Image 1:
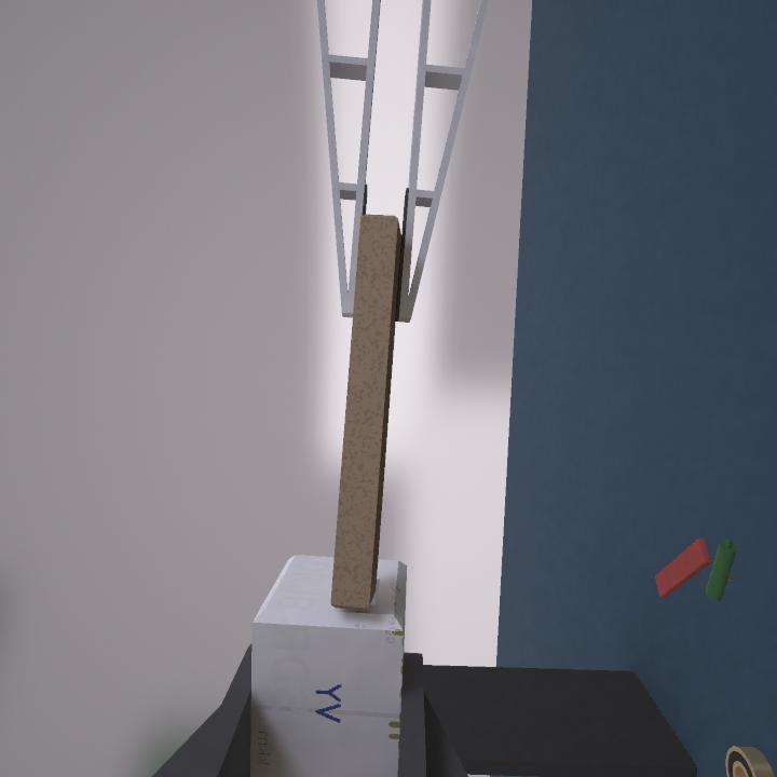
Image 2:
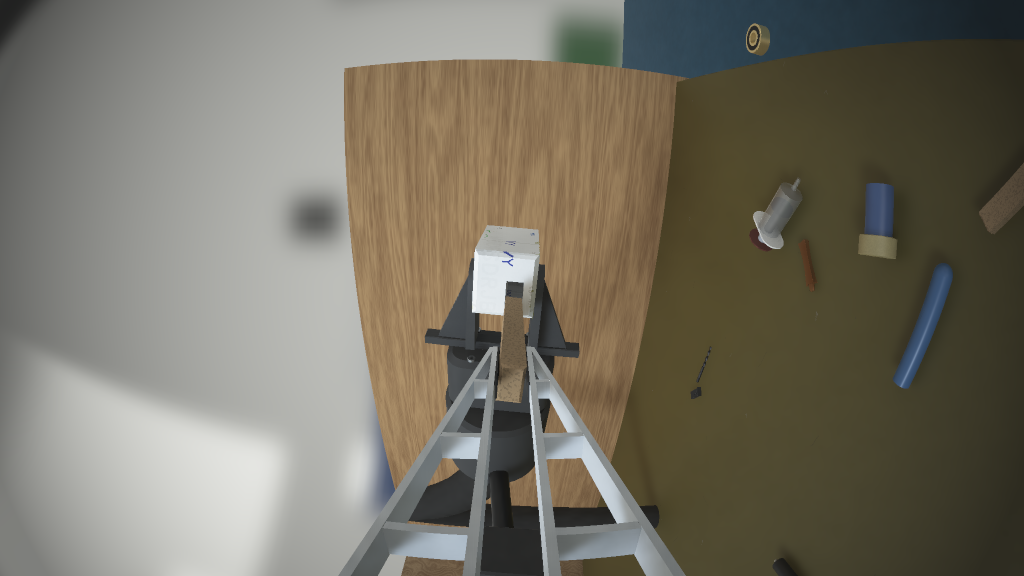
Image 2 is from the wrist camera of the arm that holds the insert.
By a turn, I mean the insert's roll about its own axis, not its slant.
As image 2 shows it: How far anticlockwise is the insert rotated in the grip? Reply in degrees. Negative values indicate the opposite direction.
-7
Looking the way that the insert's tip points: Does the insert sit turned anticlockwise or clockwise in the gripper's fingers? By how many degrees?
Clockwise, 7°
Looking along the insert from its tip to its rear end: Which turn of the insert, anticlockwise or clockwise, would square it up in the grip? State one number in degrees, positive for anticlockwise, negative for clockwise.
-7
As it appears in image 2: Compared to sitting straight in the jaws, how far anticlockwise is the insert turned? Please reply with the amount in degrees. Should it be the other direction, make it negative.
-7
